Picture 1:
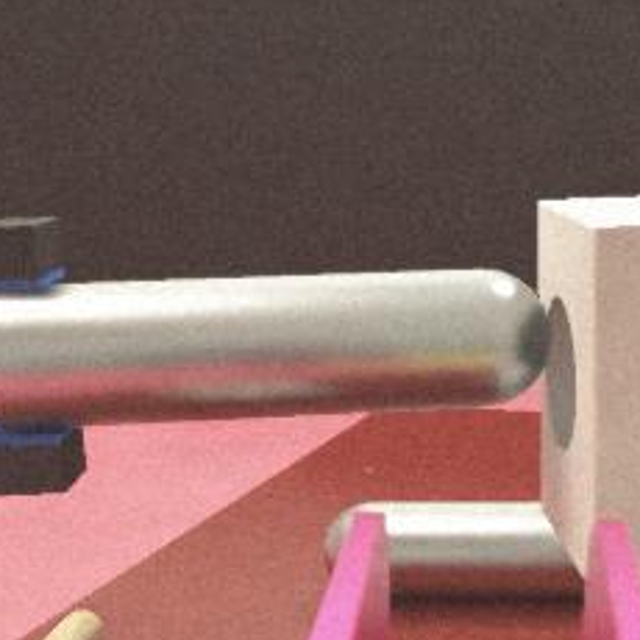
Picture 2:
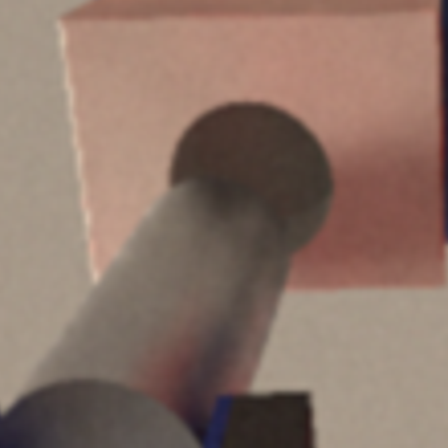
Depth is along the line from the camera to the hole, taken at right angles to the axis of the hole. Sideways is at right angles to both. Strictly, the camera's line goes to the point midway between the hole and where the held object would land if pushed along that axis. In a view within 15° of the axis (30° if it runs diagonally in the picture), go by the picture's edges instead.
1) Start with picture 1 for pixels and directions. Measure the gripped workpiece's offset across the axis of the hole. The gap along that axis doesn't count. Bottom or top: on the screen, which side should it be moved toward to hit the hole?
bottom

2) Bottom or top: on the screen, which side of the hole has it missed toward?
top

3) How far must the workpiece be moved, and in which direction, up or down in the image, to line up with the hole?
7.6 mm down

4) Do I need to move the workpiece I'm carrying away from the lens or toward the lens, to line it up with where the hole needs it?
I need to move it toward the lens.

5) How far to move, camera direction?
7.9 mm toward the camera.

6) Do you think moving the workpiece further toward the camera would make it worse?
No
